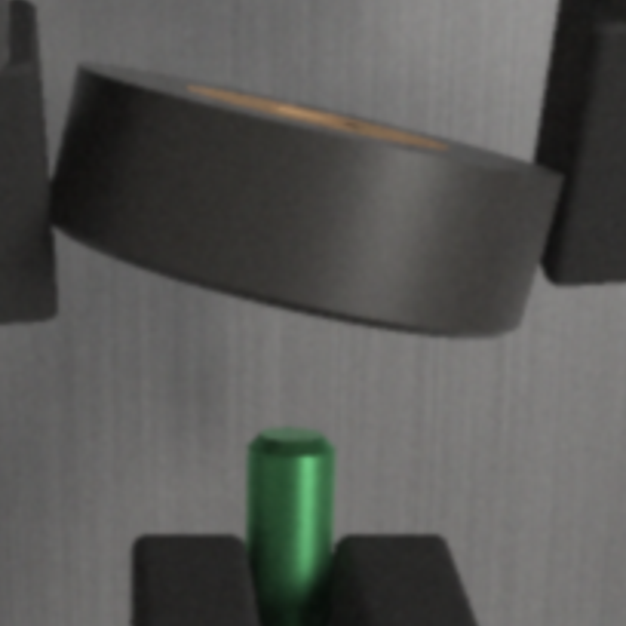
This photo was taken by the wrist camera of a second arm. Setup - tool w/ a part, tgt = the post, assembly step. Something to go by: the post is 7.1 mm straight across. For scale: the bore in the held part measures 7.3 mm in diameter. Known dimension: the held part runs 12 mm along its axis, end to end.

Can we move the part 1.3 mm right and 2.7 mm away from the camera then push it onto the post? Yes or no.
No. That move goes the wrong way. Tilt the part's back end 13° left, pivoting on its leading end. Shift the part 1.3 mm right and 2.7 mm toward the camera. Then guide it straight on.
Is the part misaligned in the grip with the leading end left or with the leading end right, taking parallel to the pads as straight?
Left
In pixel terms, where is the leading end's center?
(278, 271)
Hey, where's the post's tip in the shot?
(291, 433)
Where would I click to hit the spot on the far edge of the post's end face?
(291, 427)
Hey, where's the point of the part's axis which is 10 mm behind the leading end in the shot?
(309, 148)
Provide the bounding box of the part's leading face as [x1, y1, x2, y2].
[44, 211, 516, 342]
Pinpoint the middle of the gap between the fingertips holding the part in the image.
(294, 268)
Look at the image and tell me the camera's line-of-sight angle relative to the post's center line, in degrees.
78
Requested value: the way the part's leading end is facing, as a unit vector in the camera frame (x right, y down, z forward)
[-0.22, 0.95, 0.22]
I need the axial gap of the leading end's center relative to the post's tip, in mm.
12.5
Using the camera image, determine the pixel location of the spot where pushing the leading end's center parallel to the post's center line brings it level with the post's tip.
(274, 426)
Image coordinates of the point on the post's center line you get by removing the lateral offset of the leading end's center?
(295, 276)
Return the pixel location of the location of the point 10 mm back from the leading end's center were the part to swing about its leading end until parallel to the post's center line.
(281, 144)
